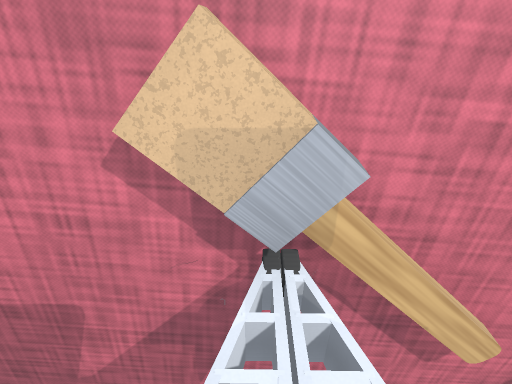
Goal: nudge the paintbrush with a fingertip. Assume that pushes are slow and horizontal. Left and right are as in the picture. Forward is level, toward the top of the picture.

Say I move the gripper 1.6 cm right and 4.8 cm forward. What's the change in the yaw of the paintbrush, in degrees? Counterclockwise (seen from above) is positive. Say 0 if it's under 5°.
-20
